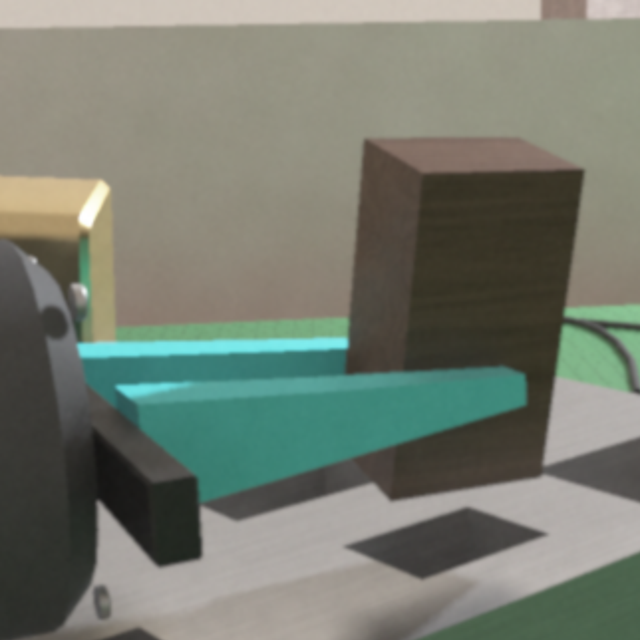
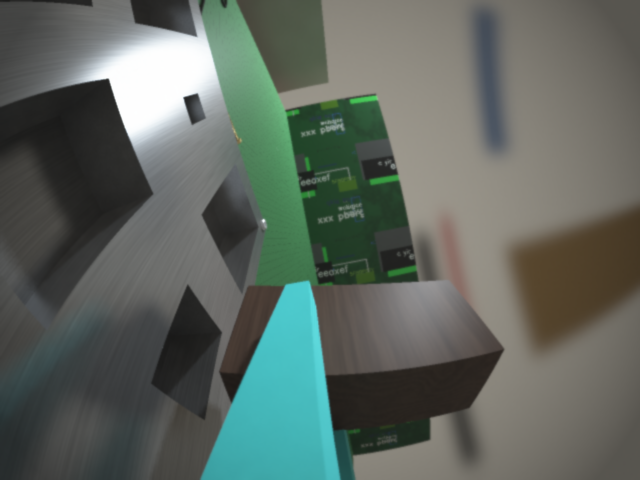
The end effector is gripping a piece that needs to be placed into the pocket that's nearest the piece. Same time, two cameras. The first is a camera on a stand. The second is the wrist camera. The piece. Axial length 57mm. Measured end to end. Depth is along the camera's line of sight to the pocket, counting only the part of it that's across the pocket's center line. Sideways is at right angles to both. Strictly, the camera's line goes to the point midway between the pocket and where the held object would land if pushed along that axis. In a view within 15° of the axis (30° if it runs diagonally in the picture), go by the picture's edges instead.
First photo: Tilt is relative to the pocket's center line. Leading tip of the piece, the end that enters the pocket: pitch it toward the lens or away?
Toward the lens
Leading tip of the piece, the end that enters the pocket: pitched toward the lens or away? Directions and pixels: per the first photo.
Away
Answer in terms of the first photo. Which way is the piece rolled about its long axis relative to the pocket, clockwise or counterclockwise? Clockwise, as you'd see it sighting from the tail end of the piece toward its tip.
clockwise
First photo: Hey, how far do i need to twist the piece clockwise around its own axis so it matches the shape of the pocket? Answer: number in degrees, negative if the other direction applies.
-13
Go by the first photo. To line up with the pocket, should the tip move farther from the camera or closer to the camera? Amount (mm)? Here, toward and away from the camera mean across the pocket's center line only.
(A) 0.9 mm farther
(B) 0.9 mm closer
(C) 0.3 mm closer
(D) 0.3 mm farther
A
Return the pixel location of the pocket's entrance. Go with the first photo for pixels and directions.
[446, 540]
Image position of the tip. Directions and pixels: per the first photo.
[439, 461]
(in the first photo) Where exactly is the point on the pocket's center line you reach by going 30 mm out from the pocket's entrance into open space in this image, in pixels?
[442, 379]
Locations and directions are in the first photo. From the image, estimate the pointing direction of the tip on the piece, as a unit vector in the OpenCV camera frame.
[-0.11, 0.93, 0.34]
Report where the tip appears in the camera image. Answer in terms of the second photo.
[243, 354]
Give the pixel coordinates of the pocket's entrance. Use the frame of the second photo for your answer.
[193, 353]
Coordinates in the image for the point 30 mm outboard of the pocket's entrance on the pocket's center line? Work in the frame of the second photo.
[302, 344]
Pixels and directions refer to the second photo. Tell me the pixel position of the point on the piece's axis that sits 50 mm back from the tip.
[441, 345]
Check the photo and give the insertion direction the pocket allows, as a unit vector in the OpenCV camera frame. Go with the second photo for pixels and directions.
[-0.98, 0.19, 0.07]
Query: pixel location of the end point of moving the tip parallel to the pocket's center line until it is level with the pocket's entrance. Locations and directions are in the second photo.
[192, 357]
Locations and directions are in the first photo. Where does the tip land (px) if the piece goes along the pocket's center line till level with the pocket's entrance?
[441, 542]
